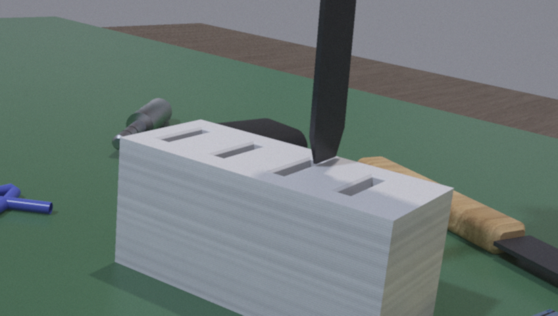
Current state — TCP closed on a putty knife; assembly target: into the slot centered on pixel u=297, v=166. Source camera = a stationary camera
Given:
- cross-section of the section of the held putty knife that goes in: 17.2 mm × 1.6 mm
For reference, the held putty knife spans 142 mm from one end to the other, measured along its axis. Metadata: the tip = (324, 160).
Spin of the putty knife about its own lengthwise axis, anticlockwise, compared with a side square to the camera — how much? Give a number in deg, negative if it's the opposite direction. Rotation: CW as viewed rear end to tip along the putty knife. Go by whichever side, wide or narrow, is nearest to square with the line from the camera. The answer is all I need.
-28

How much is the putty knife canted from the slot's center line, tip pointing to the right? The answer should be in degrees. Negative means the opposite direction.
+2

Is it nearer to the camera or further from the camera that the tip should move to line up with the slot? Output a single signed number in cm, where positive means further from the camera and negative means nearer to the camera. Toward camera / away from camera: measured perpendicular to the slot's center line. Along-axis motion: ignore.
-0.64

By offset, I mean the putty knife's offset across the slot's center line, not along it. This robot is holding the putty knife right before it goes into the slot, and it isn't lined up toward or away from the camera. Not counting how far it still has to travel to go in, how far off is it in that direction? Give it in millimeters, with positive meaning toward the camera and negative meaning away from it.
-6.4 mm
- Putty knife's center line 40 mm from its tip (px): (337, 13)
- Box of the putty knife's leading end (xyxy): [313, 156, 335, 164]
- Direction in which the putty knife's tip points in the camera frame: [-0.07, 0.96, 0.26]
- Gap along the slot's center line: 0.06 cm
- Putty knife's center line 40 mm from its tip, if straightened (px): (341, 13)
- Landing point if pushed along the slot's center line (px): (324, 162)
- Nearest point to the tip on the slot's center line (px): (297, 163)
